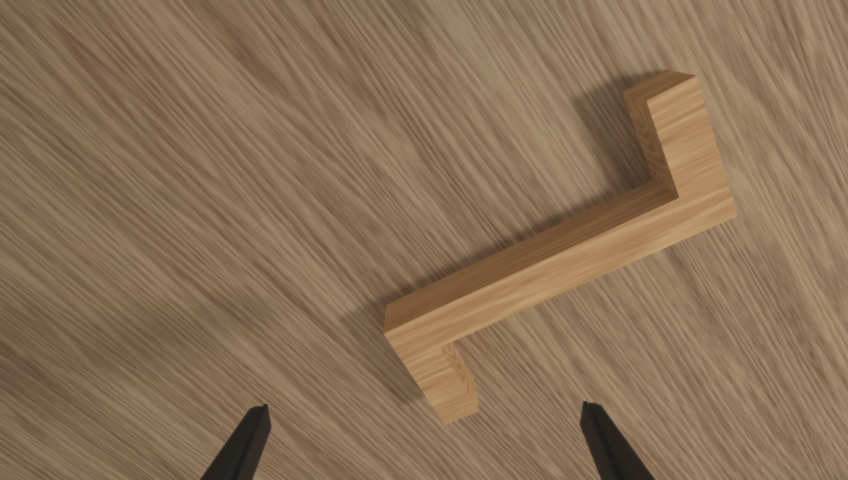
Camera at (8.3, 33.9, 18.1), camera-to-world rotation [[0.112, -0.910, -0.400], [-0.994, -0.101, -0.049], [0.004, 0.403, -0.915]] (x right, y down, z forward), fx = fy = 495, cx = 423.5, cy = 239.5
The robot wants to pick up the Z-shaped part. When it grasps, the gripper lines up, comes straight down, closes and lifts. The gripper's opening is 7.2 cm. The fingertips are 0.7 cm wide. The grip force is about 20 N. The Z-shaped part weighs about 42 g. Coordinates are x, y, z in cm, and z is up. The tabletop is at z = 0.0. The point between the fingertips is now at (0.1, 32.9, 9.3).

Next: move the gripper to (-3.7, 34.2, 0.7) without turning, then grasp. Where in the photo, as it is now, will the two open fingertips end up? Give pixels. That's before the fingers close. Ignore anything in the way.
(296, 331) and (468, 329)

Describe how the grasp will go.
It's held firmly, and lifts cleanly.
